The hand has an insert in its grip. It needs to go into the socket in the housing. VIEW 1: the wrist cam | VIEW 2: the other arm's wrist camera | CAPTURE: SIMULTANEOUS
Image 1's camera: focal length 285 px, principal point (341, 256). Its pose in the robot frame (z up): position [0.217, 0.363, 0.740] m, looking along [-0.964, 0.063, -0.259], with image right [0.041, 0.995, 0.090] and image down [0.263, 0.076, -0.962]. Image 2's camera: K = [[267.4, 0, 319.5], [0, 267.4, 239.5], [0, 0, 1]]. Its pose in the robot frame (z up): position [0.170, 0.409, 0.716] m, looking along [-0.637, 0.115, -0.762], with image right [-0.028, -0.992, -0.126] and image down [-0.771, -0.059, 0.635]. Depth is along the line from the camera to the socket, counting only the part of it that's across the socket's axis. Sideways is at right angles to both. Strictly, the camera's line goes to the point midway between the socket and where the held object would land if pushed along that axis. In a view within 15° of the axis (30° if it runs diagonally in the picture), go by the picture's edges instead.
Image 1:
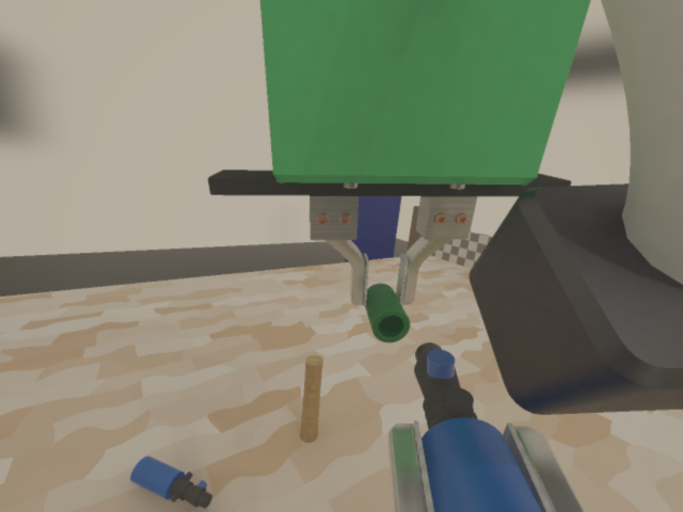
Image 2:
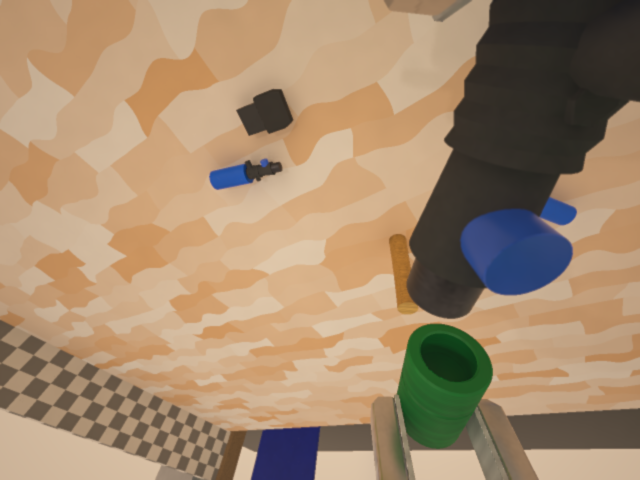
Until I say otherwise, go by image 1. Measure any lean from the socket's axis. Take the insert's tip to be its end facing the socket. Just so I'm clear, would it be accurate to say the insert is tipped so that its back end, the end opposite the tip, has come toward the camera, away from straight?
Yes

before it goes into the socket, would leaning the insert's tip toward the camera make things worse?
no

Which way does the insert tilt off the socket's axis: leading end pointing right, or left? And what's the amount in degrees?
7° right

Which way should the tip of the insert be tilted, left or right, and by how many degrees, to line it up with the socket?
Left, 7 degrees
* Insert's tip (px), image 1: (428, 353)
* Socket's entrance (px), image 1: (391, 327)
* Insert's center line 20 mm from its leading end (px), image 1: (447, 407)
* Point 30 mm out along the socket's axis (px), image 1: (417, 389)
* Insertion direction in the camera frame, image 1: [-0.07, -0.34, 0.94]
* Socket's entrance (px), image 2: (448, 354)
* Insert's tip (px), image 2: (437, 294)
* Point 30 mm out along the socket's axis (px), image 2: (502, 211)
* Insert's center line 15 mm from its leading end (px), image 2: (487, 192)
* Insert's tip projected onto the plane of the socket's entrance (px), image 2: (416, 372)
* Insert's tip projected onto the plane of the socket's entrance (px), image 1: (409, 318)
